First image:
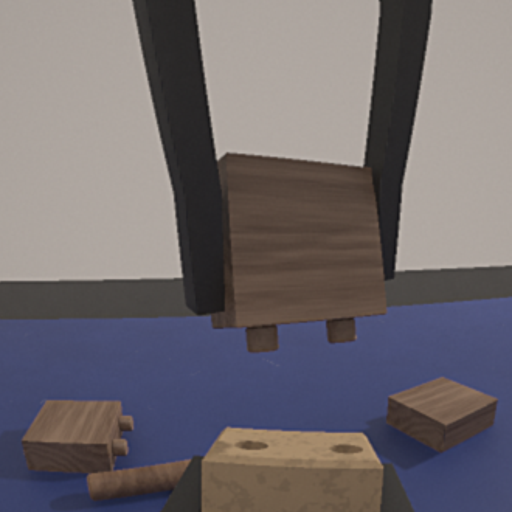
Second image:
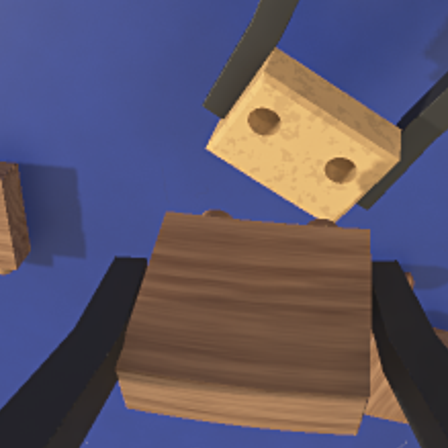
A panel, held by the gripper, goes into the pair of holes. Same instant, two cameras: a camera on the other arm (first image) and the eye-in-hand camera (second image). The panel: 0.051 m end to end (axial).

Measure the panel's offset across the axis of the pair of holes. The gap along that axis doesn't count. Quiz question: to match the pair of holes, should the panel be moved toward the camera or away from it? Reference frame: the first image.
Toward it
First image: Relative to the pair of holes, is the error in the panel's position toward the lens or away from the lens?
Away from the lens
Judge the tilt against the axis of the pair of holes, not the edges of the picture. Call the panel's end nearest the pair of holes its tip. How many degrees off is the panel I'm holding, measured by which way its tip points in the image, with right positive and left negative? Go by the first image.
7°
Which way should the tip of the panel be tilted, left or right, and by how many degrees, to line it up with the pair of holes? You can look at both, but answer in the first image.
Left, 7 degrees
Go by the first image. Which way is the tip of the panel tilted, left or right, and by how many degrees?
Right, 7 degrees
